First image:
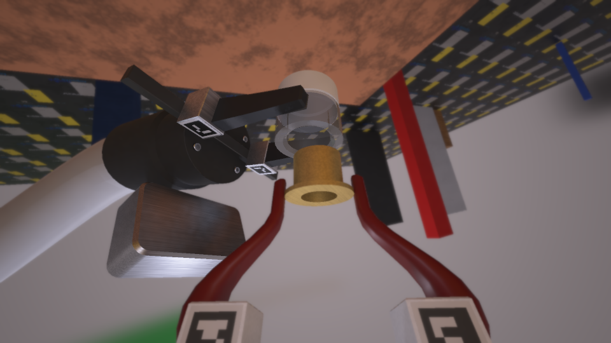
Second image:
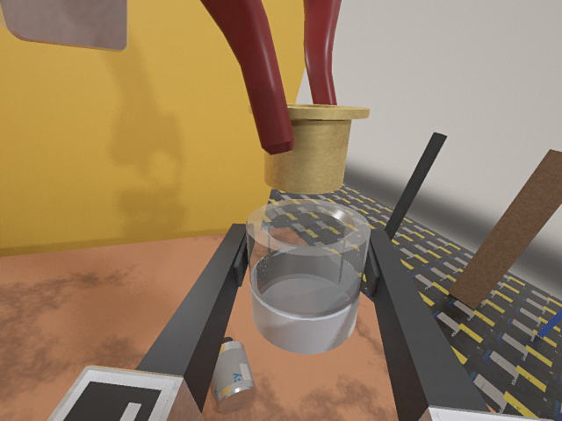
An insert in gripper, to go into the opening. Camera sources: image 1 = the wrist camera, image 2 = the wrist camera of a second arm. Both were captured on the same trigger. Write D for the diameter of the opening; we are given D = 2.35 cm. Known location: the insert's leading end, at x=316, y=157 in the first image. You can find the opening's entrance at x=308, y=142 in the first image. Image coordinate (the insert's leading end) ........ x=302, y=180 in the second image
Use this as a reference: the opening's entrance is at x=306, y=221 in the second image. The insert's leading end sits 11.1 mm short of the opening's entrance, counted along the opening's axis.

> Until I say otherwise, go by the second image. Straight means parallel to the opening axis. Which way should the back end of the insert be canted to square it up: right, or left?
It should be canted left.
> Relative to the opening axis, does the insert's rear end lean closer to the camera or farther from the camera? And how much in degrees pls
0.7° closer
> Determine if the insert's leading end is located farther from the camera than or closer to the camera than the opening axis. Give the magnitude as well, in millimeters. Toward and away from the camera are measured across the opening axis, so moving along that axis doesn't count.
4.6 mm farther
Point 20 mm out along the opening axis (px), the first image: x=310, y=176
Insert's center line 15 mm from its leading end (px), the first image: x=318, y=186
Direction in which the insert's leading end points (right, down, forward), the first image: [-0.03, -0.91, 0.42]
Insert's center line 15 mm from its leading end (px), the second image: x=306, y=127
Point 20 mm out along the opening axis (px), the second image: x=309, y=153
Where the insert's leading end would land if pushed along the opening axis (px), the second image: x=301, y=214
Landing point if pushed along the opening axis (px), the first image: x=315, y=138
